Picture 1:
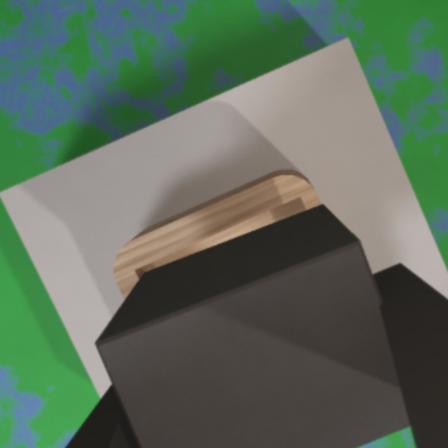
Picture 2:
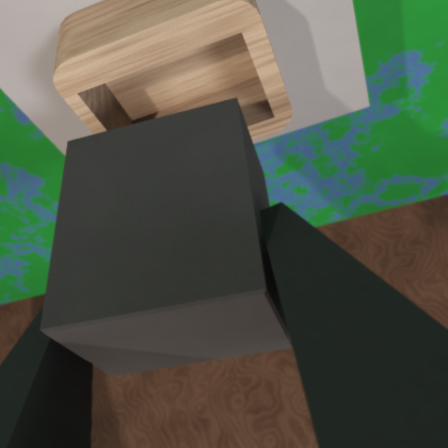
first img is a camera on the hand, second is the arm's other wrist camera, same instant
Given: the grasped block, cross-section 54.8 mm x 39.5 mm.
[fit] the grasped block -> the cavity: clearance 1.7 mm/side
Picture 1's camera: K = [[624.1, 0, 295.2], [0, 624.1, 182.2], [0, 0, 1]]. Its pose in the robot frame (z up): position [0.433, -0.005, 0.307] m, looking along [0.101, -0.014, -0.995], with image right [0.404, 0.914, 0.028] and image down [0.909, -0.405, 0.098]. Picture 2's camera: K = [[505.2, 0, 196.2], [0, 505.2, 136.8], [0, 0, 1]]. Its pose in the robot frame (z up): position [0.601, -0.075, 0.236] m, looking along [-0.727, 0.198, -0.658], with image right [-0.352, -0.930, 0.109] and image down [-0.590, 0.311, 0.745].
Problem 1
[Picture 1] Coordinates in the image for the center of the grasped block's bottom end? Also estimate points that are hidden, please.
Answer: (258, 299)
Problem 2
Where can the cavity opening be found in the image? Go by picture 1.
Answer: (244, 293)
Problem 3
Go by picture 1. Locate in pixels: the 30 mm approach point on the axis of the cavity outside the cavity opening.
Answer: (239, 323)
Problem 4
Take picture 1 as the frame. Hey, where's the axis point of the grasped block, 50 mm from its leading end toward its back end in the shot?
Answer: (263, 364)
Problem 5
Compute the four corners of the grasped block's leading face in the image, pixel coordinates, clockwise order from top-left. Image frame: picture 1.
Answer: (147, 273), (321, 206), (365, 325), (196, 391)
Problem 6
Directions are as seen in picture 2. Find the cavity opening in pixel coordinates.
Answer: (181, 106)
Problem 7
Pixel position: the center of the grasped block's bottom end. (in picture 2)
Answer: (171, 156)
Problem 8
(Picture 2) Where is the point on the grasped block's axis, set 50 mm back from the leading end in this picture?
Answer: (175, 301)
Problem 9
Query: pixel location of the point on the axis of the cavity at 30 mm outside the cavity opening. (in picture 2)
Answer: (189, 173)
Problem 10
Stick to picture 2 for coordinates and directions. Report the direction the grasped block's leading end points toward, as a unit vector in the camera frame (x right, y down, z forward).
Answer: [-0.06, -0.75, 0.65]
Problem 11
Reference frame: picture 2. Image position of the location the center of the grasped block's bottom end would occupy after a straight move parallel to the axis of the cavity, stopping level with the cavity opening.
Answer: (166, 113)
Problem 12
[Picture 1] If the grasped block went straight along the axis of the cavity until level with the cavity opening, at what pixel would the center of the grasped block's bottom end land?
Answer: (260, 282)
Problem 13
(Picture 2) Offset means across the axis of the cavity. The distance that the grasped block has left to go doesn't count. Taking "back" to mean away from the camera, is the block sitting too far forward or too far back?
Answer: too far back
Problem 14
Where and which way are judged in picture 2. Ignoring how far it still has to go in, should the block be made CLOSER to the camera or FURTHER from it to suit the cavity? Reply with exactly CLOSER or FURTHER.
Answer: CLOSER
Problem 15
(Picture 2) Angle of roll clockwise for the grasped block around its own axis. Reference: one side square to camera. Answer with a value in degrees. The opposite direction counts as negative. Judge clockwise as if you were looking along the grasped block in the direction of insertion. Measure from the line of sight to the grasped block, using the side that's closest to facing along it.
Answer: -18.5
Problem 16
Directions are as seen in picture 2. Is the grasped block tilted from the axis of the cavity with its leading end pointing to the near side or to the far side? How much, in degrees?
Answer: near side, 0.3 degrees
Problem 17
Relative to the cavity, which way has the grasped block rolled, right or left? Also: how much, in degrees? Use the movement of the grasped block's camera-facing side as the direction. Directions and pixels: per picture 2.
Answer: right, 3.4 degrees
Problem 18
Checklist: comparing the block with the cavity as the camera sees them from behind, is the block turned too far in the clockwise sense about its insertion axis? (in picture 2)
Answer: Yes
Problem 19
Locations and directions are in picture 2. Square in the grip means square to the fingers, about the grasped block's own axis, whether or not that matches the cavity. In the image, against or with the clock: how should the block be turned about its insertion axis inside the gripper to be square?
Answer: against the clock
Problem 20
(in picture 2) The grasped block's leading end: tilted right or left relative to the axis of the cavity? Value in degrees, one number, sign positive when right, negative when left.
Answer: 3.1
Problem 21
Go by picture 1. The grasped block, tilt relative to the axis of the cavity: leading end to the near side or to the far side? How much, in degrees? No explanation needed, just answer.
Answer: far side, 1.1 degrees
